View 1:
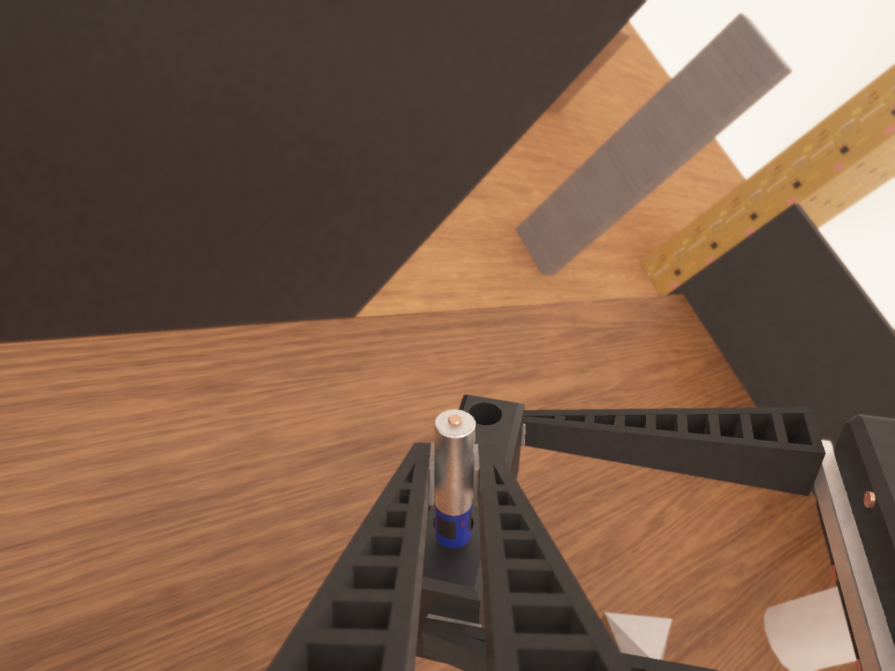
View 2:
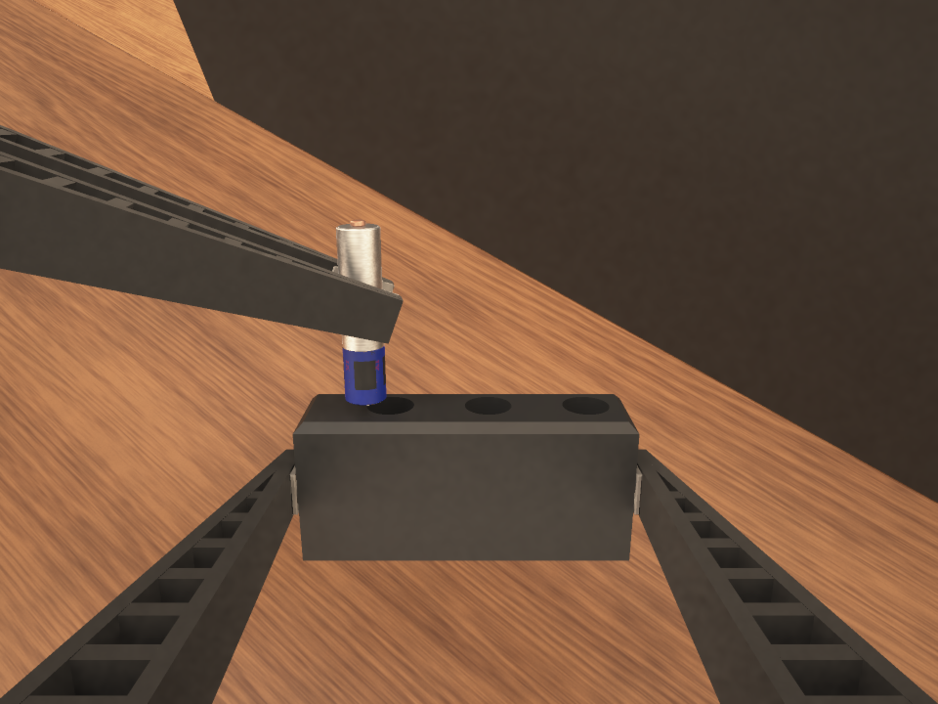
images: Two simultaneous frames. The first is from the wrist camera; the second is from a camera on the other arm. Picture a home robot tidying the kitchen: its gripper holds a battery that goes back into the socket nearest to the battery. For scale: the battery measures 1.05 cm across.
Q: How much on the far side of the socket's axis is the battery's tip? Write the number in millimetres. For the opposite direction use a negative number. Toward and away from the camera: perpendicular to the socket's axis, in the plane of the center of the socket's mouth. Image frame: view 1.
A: -6
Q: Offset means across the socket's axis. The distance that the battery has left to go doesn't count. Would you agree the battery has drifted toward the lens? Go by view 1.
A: Yes
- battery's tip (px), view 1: (453, 534)
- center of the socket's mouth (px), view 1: (453, 522)
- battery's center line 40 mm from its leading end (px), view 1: (454, 433)
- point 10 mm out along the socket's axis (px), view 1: (453, 500)
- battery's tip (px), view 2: (366, 398)
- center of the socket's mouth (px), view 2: (390, 405)
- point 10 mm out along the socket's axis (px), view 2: (389, 369)
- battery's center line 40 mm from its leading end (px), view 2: (358, 242)
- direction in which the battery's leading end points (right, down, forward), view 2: [0.00, 0.95, 0.30]
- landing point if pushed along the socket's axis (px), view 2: (366, 407)
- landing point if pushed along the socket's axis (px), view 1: (452, 539)
